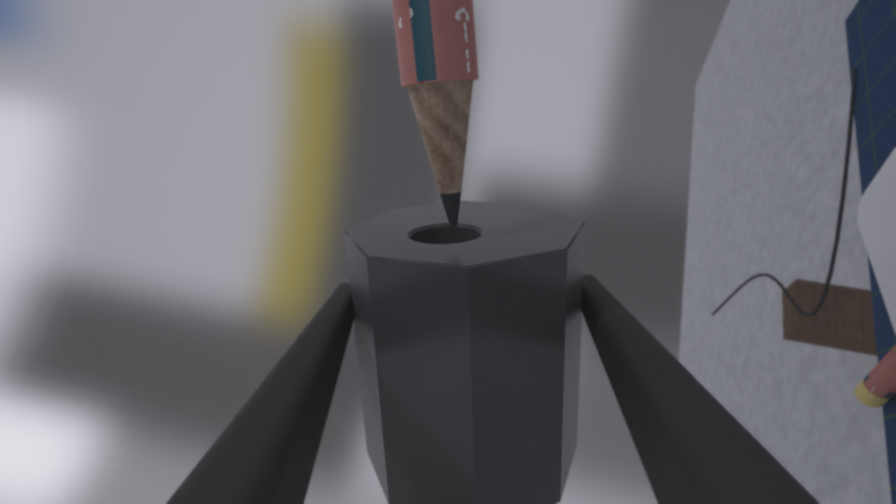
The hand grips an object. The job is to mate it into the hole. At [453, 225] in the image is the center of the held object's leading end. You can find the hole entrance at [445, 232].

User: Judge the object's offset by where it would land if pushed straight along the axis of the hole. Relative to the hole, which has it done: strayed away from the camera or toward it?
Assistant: toward
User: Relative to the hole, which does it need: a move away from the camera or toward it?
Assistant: away
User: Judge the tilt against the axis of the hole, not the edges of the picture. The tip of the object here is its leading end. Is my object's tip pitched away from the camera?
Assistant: No.
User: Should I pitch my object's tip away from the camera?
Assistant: Yes.
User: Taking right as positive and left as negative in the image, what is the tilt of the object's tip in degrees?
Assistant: 3°
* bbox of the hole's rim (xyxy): [410, 223, 480, 243]
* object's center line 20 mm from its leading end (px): [443, 118]
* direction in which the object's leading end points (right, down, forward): [0.10, 0.96, 0.26]
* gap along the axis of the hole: 3 mm
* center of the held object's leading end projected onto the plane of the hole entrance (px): [454, 242]
